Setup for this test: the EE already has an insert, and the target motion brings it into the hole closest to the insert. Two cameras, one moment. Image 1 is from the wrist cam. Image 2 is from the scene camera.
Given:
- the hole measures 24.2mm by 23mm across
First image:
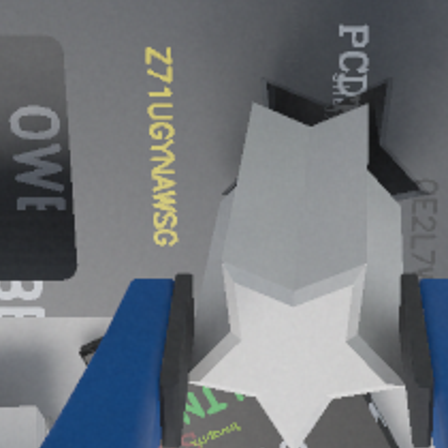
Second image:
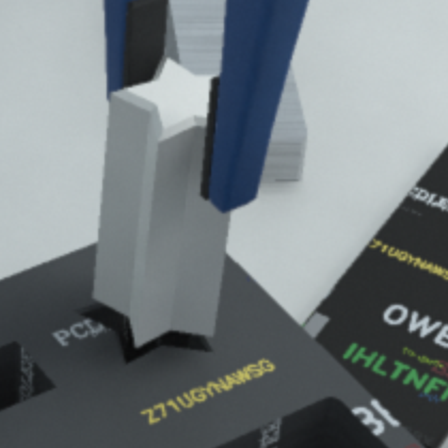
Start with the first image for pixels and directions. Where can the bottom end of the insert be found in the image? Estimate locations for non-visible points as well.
[310, 173]
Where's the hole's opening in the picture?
[326, 162]
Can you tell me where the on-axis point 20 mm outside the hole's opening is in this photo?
[329, 225]
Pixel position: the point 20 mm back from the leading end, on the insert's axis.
[304, 239]
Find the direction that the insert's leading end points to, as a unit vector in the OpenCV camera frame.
[0.04, -0.45, 0.89]
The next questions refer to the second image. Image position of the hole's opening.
[151, 316]
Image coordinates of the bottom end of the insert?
[159, 308]
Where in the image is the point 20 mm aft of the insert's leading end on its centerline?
[169, 224]
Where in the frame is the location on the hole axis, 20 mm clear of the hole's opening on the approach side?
[157, 230]
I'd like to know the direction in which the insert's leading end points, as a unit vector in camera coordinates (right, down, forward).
[-0.08, 0.71, 0.70]
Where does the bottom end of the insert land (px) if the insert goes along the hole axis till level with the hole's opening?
[158, 322]
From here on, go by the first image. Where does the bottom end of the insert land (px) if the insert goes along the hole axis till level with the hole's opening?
[310, 163]
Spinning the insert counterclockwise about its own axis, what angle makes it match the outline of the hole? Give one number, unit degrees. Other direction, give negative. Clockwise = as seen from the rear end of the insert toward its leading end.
0
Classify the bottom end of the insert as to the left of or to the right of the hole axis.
Left
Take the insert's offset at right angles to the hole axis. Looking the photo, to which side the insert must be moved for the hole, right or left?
Right
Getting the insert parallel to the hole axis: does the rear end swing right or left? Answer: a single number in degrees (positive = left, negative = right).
-2
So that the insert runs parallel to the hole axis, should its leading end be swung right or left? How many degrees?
Left, 2°
